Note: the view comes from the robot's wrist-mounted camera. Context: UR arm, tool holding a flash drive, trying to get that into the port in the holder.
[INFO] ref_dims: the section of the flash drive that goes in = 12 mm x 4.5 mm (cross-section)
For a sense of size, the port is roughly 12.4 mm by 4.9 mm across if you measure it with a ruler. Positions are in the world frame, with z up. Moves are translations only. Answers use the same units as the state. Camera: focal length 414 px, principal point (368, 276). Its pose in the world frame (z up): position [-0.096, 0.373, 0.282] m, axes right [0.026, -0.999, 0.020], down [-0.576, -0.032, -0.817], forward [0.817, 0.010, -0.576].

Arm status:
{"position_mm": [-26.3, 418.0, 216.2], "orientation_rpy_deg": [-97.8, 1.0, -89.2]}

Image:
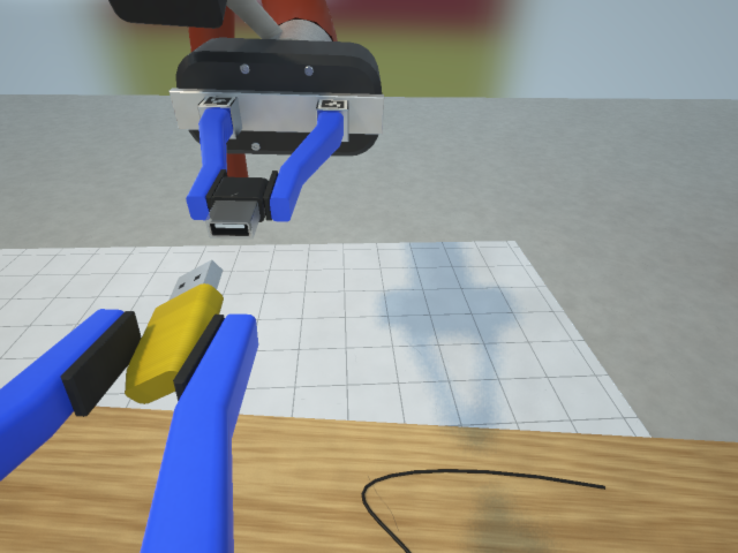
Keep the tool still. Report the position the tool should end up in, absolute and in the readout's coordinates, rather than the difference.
[-26.3, 418.0, 216.2]
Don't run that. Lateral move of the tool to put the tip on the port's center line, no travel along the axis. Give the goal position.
[-26.0, 417.8, 211.6]
